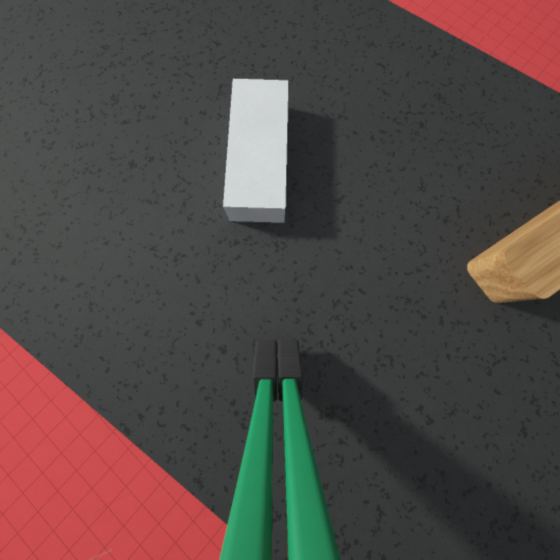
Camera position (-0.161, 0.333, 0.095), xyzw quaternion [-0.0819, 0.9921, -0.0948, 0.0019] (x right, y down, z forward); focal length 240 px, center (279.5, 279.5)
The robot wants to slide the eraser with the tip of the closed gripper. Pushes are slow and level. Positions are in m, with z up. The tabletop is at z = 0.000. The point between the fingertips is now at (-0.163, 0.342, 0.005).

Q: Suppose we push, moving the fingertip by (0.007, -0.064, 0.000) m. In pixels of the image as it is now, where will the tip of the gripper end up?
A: (285, 189)

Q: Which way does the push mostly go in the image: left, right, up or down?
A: up

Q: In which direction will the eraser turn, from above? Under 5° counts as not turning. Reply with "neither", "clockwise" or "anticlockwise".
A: anticlockwise
